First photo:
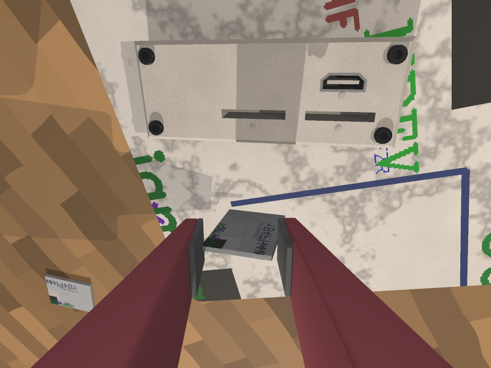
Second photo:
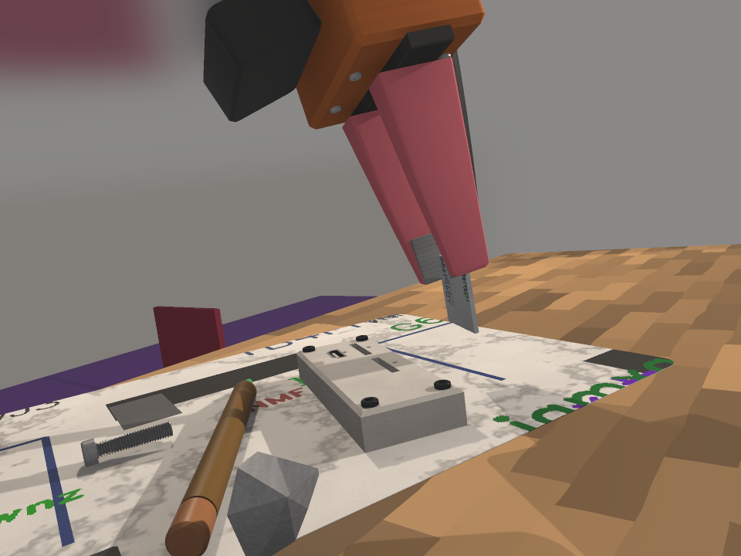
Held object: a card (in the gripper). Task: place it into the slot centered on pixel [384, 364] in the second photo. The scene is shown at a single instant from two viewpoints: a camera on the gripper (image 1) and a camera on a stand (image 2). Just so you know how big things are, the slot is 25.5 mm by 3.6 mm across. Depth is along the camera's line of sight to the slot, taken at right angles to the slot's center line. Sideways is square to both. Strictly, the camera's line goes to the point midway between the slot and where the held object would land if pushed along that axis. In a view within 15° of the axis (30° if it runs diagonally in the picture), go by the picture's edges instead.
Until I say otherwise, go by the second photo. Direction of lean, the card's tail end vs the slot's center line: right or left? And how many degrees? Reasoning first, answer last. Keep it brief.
Leading end at (463,326)
20 mm back along its center line: (456,284)
If it were straight, that would be at (458,283)
The difference has a component of 2.8 px left
At about 2.27 px/mm, that's 2.8 / 2.27 = 1.2 mm
Its tail end leans asin(1.2 / 20) = 3° that way, so its leading end points right
Answer: 3° left

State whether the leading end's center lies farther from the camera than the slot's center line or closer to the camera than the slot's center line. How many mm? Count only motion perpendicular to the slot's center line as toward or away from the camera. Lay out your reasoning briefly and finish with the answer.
The second photo: leading end at (463,326), slot at (384,364)
The first photo: leading end at (256,214), slot at (252,114)
Let g be the gap along the axis, d the offset away from the second photo's camera, and s the offset to the right in the second photo
s ≈ 35.8 mm
In the second photo it looks 12.6 mm out along the axis: 0.96 g + 0.28 d - 0.02 s = 12.6
In the first photo it looks 26.6 mm across the axis (right is positive): 0.97 d + 0.23 s = 26.6
Solving: g = 8.3 mm, d = 18.9 mm
Answer: 18.9 mm farther

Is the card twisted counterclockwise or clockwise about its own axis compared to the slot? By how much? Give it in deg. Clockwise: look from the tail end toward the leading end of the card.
0°

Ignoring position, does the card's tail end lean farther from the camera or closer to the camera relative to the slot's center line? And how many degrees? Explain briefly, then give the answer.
If it were straight, the card would be seen about 77° from end-on
It's seen about 70° from end-on
Its tail end leans 77 - 70 = 7° closer to the camera, so its leading end points farther from the camera
Answer: 7° closer

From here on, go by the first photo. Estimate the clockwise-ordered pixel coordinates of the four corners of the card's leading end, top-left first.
(229,208), (285,215), (285,219), (229,213)

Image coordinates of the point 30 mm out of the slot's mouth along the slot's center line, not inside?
(237,134)

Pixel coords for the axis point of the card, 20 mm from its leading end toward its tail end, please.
(244,236)

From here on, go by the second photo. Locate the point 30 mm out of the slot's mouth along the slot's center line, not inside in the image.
(376,295)

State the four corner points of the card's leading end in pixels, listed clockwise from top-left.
(448,321), (452,320), (479,332), (474,334)

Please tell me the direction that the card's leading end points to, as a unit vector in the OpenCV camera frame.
[0.19, 0.95, 0.23]

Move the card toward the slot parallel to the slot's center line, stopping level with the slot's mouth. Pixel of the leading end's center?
(465,344)

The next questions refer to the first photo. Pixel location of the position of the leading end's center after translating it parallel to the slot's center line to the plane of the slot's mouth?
(259,205)

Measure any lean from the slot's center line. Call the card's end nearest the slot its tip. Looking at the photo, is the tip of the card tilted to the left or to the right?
To the right.

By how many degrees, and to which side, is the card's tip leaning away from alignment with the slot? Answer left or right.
6 degrees, right
